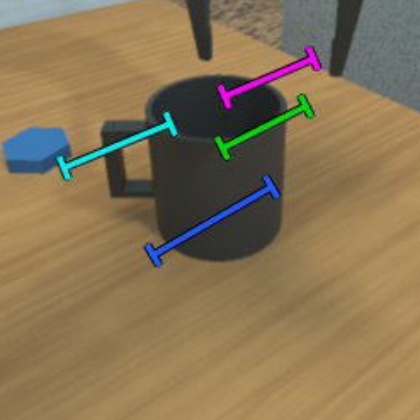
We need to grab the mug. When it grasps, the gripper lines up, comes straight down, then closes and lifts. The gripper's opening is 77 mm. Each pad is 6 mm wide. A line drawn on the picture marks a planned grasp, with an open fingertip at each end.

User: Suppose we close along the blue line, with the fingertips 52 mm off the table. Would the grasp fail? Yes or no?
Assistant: Yes
